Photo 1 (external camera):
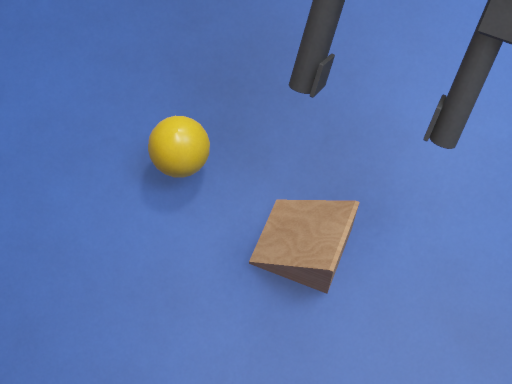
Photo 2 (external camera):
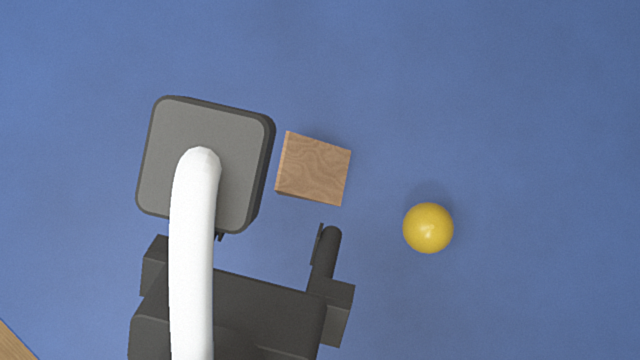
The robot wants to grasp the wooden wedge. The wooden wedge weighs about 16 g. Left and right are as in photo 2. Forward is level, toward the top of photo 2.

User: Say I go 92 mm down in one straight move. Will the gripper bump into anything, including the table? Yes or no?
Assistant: Yes
